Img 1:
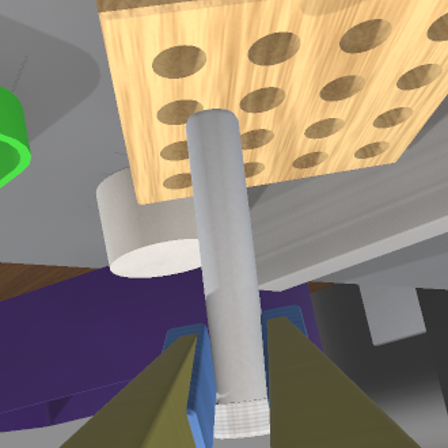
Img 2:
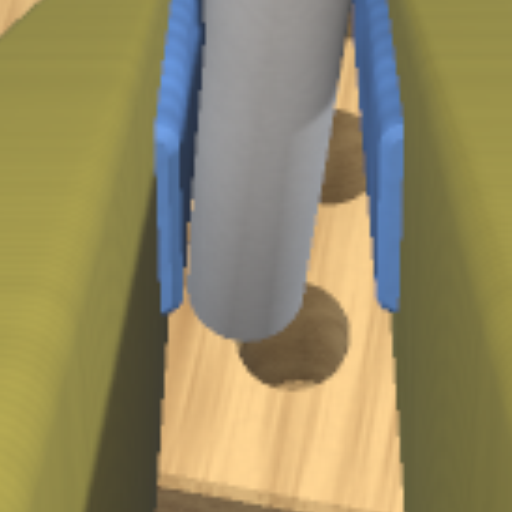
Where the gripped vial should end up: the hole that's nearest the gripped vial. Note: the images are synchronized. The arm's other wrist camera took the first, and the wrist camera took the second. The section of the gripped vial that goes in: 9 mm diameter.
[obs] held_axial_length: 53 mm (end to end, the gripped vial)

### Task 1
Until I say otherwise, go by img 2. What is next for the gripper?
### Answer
Swing the gripped vial's rear end 6° to the left and 4° toward the viewer, pivoting on its tip. Move the gripped vial 3.6 mm to the right and 1.3 mm away from the viewer. Then guide it straight in.

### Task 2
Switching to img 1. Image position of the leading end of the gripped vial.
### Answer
(211, 119)

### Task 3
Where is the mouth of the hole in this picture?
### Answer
(179, 62)

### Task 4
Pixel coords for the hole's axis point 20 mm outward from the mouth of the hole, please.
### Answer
(202, 169)

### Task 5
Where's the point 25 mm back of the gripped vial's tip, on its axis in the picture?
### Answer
(228, 265)

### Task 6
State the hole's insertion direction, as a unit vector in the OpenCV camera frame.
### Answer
[-0.21, -0.97, 0.14]

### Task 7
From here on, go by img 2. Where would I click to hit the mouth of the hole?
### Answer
(292, 335)

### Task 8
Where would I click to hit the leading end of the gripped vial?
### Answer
(244, 293)

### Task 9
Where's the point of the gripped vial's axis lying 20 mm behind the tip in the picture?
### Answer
(260, 154)

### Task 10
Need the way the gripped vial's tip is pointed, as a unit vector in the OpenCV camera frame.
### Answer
[-0.08, 0.63, 0.77]

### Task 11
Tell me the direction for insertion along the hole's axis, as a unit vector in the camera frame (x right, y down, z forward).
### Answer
[0.02, 0.57, 0.82]

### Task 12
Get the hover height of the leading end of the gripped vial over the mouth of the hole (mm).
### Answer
12.4

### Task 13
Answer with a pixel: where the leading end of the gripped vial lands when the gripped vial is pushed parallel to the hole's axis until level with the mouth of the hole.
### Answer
(251, 353)

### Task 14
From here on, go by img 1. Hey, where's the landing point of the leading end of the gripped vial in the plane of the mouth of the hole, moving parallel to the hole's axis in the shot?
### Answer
(197, 52)

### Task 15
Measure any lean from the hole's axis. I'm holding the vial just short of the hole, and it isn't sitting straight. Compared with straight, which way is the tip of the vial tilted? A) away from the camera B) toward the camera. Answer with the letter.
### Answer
B

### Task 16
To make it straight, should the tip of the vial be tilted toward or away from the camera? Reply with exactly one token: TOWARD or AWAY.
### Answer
AWAY
